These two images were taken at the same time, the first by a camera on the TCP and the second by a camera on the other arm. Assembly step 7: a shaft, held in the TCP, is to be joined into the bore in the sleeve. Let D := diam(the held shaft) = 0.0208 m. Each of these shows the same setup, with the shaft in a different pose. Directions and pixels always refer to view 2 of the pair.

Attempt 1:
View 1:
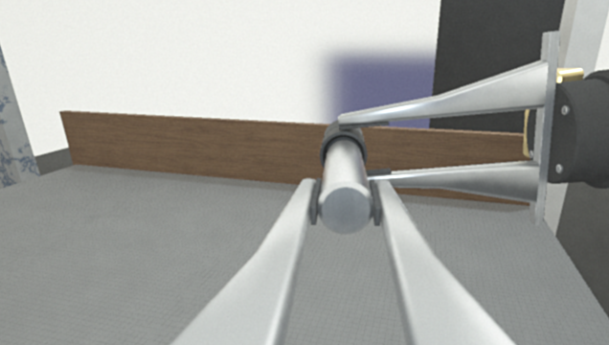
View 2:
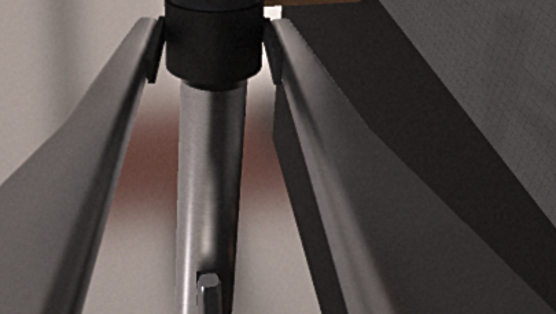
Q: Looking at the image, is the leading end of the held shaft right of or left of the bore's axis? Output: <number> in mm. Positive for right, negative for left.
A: 0.1
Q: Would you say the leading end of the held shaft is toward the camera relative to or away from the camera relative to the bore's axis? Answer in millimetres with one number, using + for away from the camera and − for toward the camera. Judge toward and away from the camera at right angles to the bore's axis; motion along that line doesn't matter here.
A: -0.3
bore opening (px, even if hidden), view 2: [213, 63]

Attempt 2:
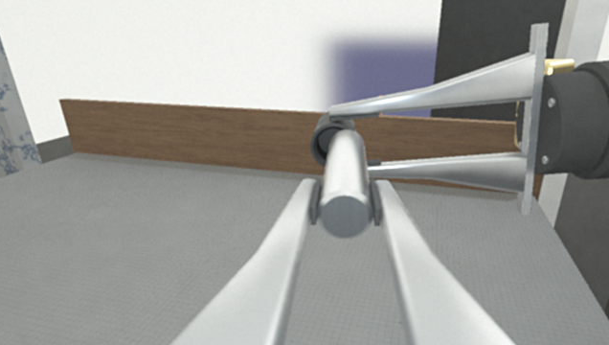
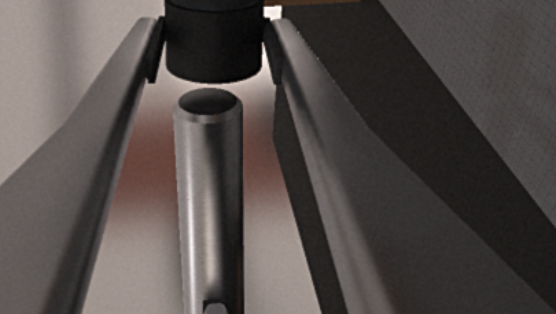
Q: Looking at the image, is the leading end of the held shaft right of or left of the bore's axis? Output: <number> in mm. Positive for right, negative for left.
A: -1.8
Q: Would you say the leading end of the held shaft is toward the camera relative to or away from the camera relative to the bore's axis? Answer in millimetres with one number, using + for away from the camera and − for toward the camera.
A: -8.3
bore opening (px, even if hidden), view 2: [213, 63]

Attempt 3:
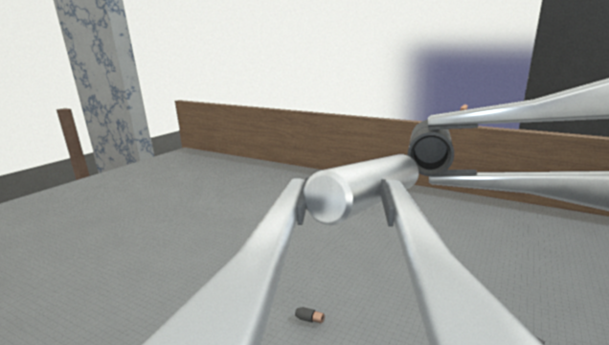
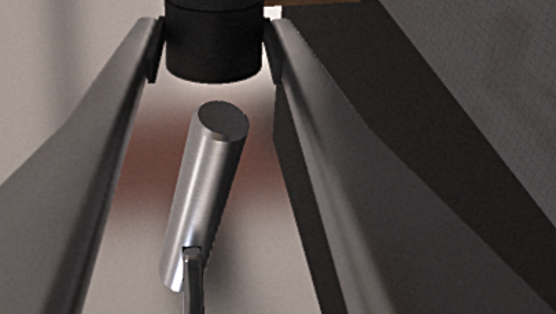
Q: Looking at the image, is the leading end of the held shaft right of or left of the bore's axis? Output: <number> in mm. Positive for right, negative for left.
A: 2.9
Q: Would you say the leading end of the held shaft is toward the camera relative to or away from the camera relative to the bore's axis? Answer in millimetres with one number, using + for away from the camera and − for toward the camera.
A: 16.7
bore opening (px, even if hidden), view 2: [213, 63]

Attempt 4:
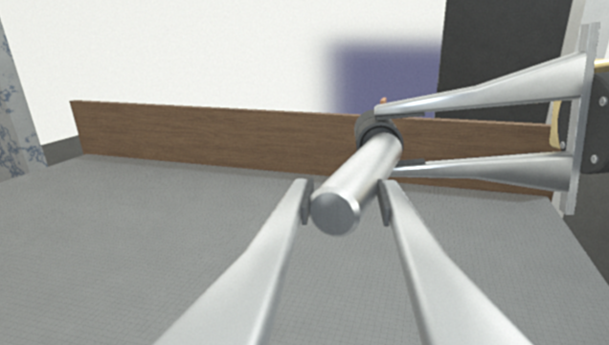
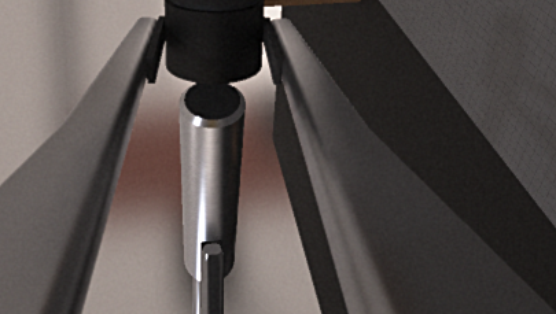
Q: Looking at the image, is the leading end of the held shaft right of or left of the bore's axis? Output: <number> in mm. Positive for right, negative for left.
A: -0.4
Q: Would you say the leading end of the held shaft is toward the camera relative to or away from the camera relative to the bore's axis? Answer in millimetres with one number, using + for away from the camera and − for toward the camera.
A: -1.9
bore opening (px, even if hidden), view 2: [213, 63]

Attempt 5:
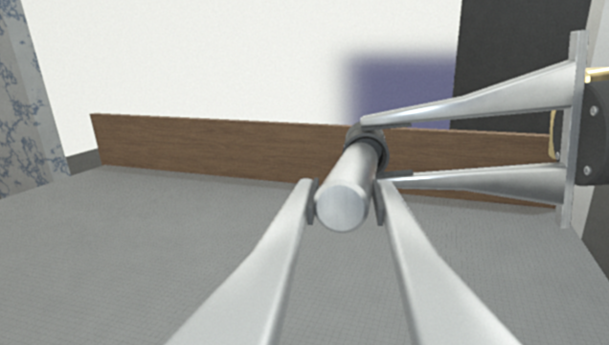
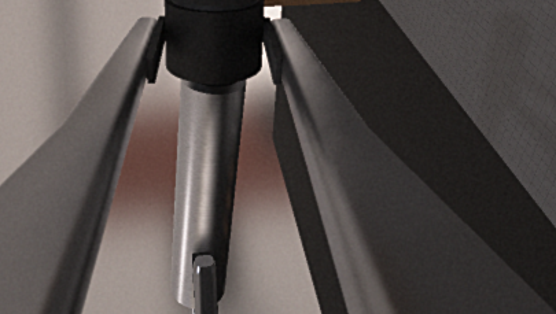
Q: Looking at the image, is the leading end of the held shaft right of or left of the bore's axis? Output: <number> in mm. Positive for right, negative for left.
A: 0.1
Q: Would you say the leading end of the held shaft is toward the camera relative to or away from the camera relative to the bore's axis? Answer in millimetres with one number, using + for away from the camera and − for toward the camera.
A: 3.1
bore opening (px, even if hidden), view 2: [213, 63]

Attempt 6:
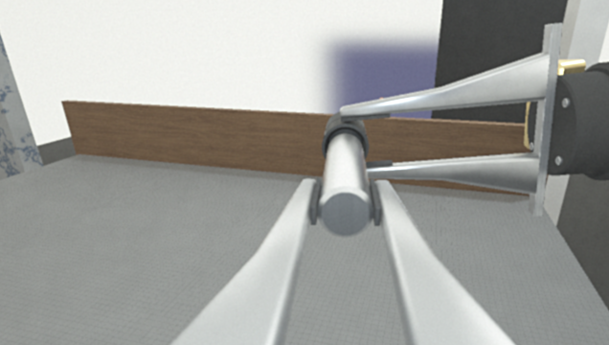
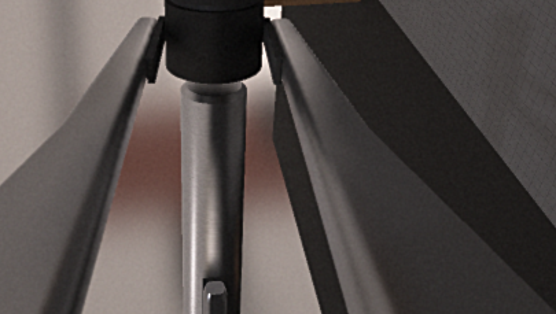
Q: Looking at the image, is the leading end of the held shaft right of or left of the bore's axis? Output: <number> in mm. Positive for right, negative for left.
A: 0.0
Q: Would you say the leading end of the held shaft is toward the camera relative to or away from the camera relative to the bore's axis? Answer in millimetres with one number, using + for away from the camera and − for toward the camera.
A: 0.0
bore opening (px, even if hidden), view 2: [213, 63]
